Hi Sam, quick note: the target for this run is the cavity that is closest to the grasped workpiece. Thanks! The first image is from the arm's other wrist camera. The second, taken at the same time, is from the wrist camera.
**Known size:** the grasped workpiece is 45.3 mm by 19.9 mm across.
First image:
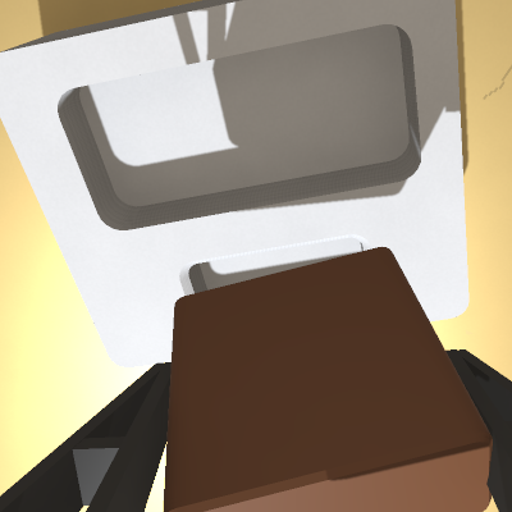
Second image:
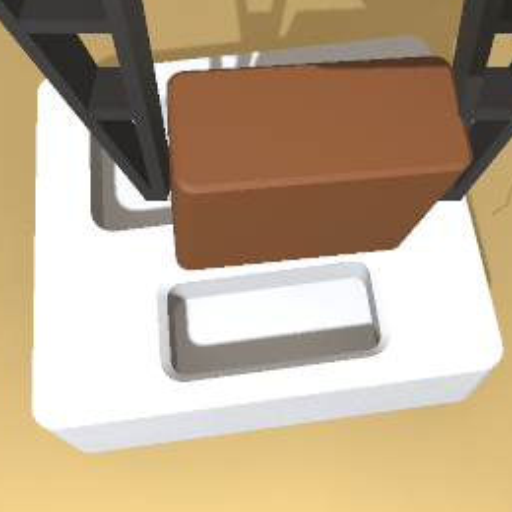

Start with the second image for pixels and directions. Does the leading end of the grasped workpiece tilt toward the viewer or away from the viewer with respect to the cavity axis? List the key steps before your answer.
Leading end at (286, 213)
30 mm back along its center line: (307, 156)
If it were straight, that would be at (283, 141)
The difference has a component of 15.9 px toward the viewer
At about 5.24 px/mm, that's 15.9 / 5.24 = 3.0 mm
Its back end leans asin(3.0 / 30) = 6° that way, so its leading end points away from the viewer
=> Away
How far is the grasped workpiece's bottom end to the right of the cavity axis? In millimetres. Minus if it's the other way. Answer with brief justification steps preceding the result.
Leading end at (286, 213), cavity at (272, 313)
Gap along the axis ≈ 25.6 mm
Pushed straight in, it lands at (288, 258)
Its miss has a component of 20.0 px to the right
Scale that way ≈ 4.45 px/mm
Offset = 20.0 / 4.45 = 4.5 mm
=> 4.5
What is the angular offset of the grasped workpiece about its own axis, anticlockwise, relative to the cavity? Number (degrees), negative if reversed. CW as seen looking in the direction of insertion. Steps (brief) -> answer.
Across its leading end, its midline runs from (177, 223) to (390, 203)
Matched to the cavity, that would run from (177, 222) to (390, 205)
So it's rolled about 1° anticlockwise
=> 1
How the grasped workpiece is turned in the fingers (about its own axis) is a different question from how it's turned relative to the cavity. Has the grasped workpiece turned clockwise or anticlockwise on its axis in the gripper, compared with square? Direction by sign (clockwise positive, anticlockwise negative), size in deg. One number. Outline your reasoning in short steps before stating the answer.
Across its leading end, its midline runs from (177, 223) to (390, 203)
Square in the fingers, that would run from (177, 208) to (392, 218)
So it's rolled about 8° anticlockwise
=> -8
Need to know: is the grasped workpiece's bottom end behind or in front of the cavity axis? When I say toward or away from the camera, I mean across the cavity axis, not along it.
Behind
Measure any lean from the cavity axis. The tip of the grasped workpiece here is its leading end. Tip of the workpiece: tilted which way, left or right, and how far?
7° to the left
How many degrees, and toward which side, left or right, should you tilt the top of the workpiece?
7 degrees, left
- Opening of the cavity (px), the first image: (280, 288)
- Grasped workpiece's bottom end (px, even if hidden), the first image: (290, 305)
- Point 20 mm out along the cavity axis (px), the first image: (278, 337)
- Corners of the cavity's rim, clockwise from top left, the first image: (184, 269), (362, 239), (372, 306), (205, 333)
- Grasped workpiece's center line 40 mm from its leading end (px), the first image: (330, 481)
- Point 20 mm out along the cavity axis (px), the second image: (269, 283)
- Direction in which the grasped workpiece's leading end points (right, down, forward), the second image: [-0.14, 0.38, 0.92]
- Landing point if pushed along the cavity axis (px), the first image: (290, 245)
